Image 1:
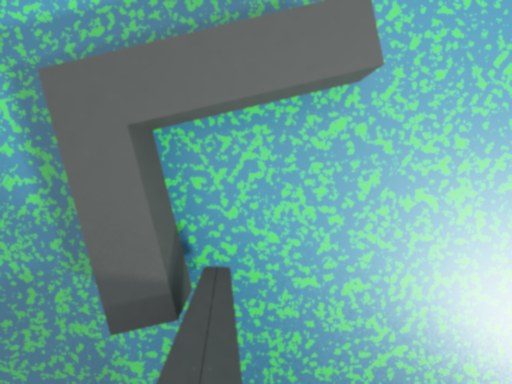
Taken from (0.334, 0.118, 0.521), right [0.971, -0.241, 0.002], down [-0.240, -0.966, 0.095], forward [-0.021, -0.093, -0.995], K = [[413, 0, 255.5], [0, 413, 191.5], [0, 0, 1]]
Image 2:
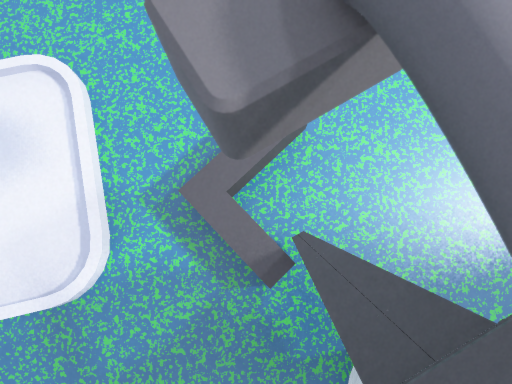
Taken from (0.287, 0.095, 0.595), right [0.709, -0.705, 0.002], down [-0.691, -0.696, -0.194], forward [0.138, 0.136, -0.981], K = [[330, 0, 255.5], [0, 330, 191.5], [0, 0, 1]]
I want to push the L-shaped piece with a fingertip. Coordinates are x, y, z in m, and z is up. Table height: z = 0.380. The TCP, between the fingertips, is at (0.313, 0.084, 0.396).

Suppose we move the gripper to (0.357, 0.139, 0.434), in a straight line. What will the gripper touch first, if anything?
Nothing

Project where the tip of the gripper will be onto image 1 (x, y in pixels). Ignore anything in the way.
(342, 25)

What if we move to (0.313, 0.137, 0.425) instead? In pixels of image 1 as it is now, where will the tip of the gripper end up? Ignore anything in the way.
(149, 93)

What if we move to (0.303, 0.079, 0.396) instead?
(189, 298)

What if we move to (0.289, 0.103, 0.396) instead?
(125, 234)
